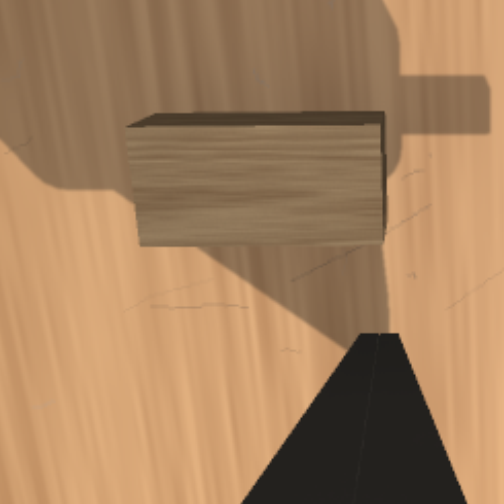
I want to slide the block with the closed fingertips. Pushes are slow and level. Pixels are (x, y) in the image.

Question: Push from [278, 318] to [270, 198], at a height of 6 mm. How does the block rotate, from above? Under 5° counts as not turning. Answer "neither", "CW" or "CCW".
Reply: neither

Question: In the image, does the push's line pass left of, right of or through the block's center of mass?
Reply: Through it

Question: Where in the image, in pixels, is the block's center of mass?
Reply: [266, 176]

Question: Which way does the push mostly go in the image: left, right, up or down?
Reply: up
